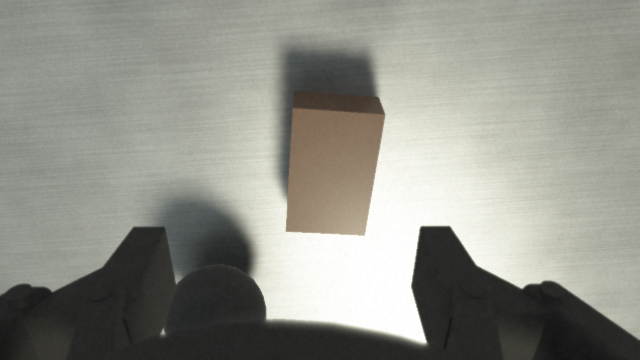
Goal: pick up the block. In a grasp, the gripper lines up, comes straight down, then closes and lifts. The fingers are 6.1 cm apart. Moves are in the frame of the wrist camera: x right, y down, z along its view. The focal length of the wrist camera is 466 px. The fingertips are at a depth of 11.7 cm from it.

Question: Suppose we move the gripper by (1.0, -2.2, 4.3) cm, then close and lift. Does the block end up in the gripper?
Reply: Yes.

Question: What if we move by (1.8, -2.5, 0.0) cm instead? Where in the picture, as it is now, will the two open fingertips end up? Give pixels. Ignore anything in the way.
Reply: (245, 159) and (487, 160)

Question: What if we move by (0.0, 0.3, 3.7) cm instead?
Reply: (205, 248) and (390, 248)
